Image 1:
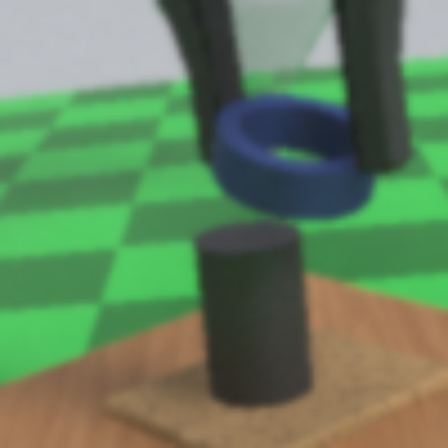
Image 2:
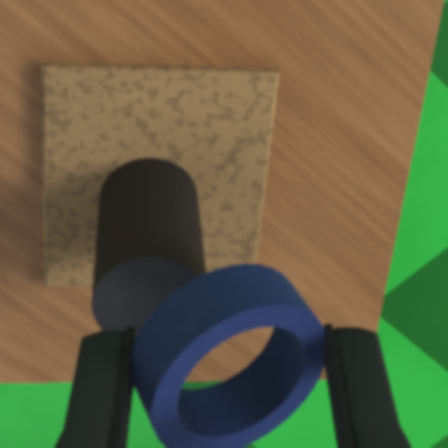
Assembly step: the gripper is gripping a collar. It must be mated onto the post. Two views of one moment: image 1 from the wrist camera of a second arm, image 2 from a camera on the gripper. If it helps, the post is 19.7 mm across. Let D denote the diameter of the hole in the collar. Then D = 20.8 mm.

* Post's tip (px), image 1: [247, 235]
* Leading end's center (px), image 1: [292, 179]
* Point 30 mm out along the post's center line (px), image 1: [230, 71]
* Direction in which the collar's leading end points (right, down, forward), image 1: [-0.10, 0.81, 0.58]
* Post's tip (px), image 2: [150, 303]
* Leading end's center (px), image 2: [216, 337]
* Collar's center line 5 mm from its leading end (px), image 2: [230, 360]
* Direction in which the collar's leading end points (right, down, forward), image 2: [-0.41, -0.41, 0.81]
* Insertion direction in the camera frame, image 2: [-0.08, -0.41, 0.91]
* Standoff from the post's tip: 11.0 mm
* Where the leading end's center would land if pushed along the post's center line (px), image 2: [210, 288]
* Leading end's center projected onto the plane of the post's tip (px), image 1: [298, 239]
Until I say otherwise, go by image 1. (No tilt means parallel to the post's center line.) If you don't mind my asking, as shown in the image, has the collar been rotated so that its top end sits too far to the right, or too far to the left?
Its top end sits 12° too far to the right.
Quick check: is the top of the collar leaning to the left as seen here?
No.
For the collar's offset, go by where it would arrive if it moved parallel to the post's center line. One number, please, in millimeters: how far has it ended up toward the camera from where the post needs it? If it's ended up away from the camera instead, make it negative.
+5.4 mm
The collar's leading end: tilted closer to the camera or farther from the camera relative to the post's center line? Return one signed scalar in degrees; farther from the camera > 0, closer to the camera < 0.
16
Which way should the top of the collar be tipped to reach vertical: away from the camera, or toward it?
away
